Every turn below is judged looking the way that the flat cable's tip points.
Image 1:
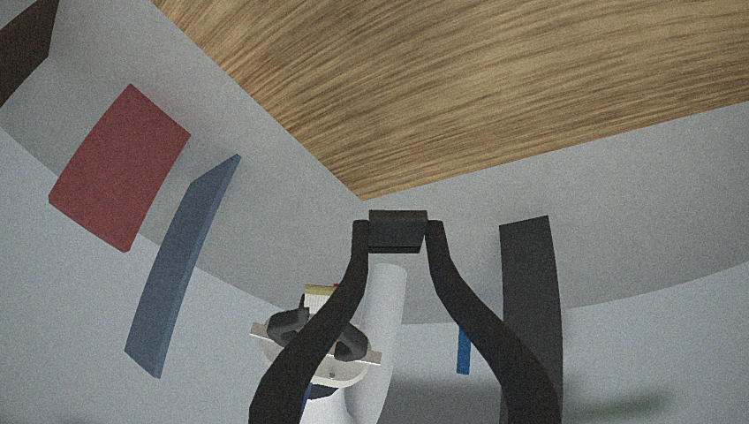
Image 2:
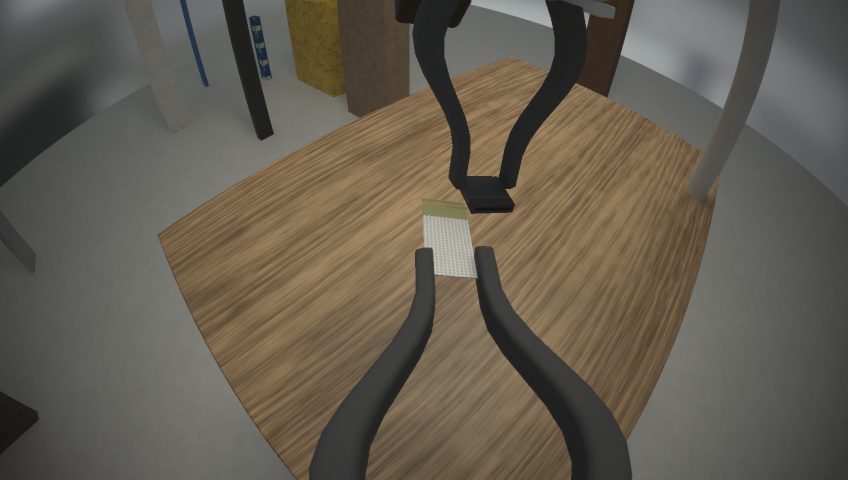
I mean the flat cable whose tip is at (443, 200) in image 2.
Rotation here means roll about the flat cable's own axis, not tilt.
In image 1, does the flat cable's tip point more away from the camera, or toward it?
Toward
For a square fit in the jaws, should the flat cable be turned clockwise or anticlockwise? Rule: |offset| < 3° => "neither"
Anticlockwise
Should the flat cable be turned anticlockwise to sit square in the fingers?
Yes
